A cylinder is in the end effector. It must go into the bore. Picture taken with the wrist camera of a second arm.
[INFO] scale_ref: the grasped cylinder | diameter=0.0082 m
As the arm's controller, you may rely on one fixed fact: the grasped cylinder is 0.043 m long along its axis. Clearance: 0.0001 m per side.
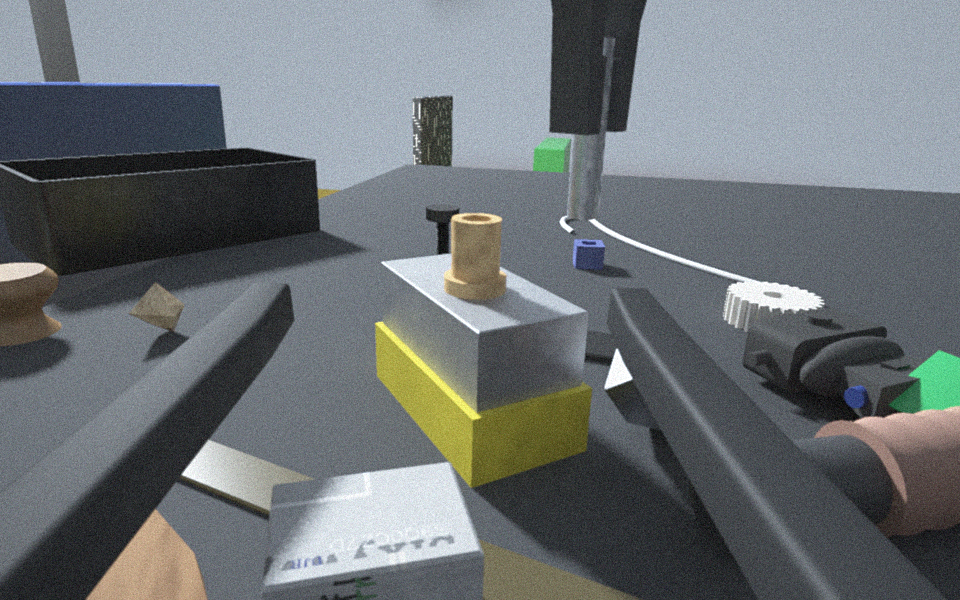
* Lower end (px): (582, 216)
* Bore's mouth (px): (476, 218)
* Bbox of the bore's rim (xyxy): [461, 215, 492, 221]
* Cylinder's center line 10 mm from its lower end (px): (585, 178)
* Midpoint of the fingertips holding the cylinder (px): (589, 131)
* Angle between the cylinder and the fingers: 0 degrees
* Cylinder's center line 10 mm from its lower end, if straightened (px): (585, 178)
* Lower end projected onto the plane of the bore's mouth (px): (581, 224)
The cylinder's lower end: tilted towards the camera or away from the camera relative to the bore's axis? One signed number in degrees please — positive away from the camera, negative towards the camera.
0
